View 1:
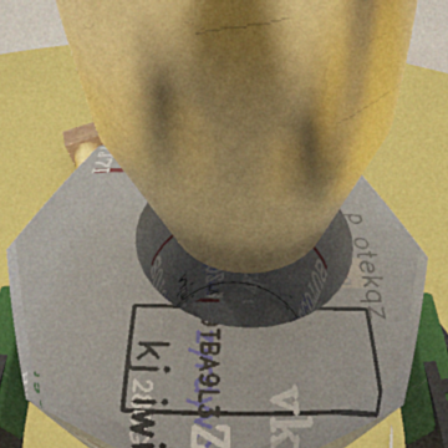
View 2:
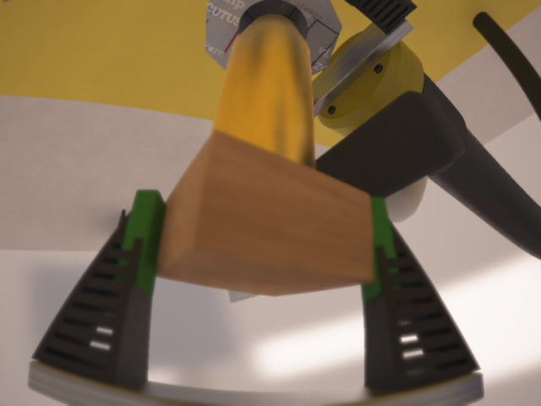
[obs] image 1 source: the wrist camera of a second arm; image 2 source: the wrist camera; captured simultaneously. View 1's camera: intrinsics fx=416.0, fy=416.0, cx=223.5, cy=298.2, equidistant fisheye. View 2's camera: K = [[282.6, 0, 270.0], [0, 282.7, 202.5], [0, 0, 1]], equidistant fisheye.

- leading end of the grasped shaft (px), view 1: (248, 209)
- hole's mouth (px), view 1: (245, 229)
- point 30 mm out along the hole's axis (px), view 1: (266, 1)
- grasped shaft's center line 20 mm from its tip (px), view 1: (241, 62)
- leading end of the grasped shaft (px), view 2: (273, 33)
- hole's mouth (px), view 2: (273, 30)
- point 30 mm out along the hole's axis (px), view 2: (272, 67)
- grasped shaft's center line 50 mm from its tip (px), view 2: (263, 123)
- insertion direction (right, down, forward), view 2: [0.01, -0.87, 0.49]
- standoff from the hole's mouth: 4 mm
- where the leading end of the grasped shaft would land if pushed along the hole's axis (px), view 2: (273, 30)
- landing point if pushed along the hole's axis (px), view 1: (246, 229)

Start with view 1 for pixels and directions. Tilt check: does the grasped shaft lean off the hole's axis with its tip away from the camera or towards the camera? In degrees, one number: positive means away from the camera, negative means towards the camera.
1

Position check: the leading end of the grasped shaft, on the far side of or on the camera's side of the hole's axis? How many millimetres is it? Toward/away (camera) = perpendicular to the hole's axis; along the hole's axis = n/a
0 mm

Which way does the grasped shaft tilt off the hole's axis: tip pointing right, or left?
right

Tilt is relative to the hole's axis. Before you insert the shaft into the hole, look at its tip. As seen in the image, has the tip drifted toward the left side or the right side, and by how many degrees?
The right side, 5 degrees

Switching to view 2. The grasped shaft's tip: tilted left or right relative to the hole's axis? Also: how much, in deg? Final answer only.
right, 3°

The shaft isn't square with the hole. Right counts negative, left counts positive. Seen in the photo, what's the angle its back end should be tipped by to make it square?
-3°
